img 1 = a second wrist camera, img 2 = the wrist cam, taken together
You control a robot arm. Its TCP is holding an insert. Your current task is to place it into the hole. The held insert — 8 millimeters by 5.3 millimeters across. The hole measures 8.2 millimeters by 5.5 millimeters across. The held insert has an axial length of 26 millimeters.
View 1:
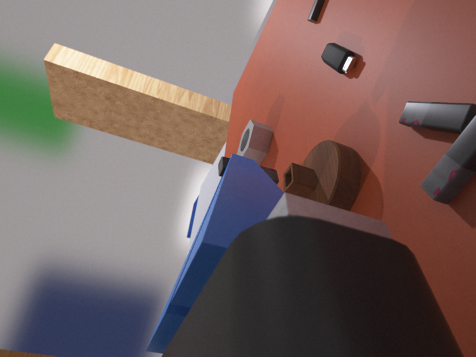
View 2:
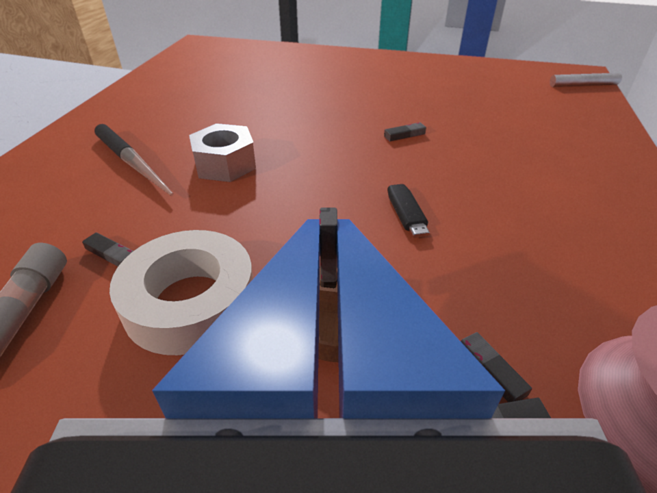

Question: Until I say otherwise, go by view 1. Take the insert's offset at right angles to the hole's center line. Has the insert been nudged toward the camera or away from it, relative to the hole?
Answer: Toward it
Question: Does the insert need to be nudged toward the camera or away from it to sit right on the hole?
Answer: Away from it
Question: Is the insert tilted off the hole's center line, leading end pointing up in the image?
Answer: Yes
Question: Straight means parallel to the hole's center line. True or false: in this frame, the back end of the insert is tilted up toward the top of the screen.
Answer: False
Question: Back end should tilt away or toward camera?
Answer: away
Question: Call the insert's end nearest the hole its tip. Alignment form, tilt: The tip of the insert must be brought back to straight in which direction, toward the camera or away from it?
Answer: The tip must be brought back 3.5° toward the camera.
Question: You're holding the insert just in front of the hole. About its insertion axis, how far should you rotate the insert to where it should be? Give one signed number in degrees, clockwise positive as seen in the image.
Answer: +8.9°
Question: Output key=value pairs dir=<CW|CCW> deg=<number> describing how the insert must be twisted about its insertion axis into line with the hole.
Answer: dir=CW deg=8.9
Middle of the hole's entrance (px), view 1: [288, 177]
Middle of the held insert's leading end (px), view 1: [275, 179]
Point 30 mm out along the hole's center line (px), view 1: [225, 158]
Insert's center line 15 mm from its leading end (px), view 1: [244, 171]
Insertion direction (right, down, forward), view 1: [0.93, 0.27, 0.24]
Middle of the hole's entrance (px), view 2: [329, 278]
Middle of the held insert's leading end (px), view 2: [328, 272]
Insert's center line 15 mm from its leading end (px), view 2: [328, 241]
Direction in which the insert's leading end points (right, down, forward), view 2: [0.00, 0.69, 0.72]
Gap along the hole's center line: 7 mm
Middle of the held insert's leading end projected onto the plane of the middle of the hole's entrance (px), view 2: [328, 286]
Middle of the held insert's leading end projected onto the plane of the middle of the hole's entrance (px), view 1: [288, 183]
